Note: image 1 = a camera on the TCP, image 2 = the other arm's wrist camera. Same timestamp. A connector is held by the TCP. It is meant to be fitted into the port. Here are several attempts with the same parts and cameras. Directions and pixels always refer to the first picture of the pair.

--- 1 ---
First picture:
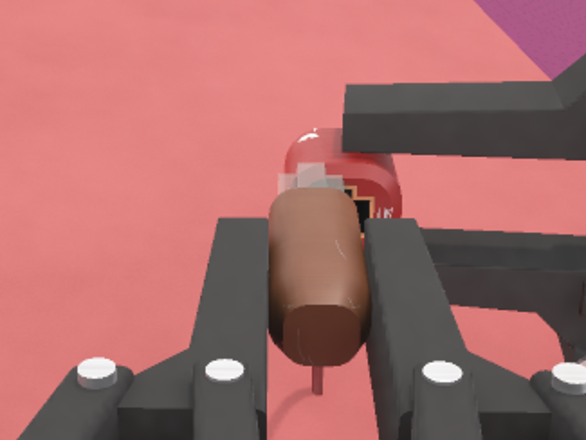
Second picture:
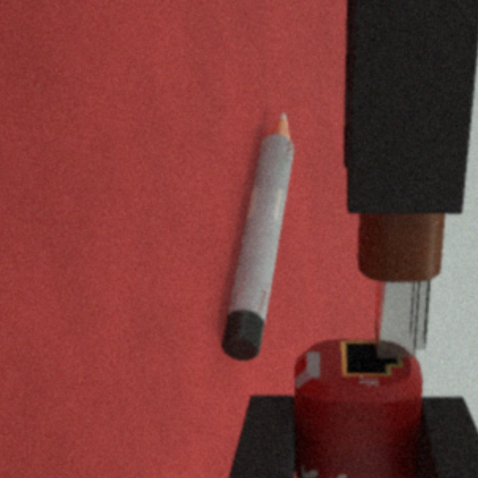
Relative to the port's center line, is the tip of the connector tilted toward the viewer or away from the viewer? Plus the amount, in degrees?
0°
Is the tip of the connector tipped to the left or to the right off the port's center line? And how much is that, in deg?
0°
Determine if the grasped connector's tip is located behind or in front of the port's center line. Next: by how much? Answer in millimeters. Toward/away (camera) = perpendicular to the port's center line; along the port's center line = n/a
In front, 6 mm
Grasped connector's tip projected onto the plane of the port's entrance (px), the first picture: (310, 190)
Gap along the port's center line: 0 mm

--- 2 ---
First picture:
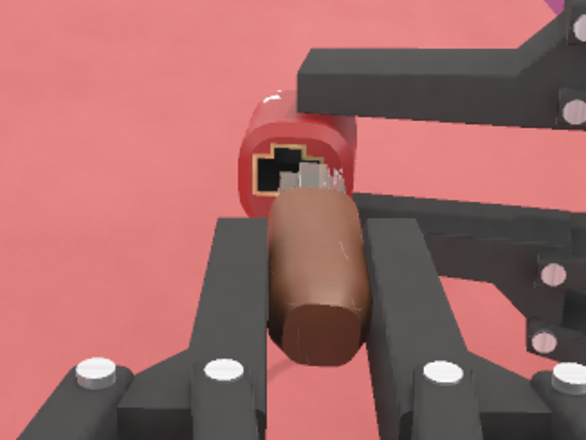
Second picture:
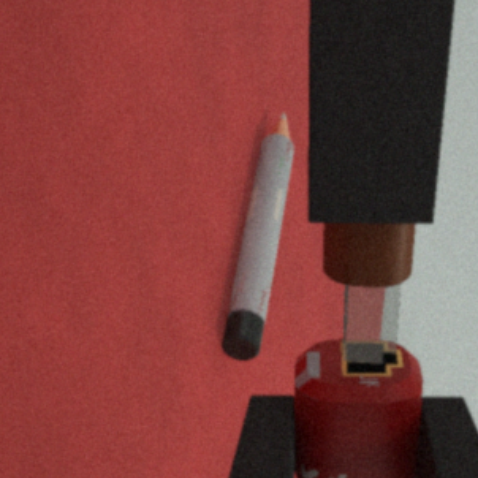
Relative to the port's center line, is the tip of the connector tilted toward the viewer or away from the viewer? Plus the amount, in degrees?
Away, 1°
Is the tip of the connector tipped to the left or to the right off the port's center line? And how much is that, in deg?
Left, 6°
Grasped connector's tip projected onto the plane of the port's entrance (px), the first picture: (312, 180)
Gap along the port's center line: 5 mm
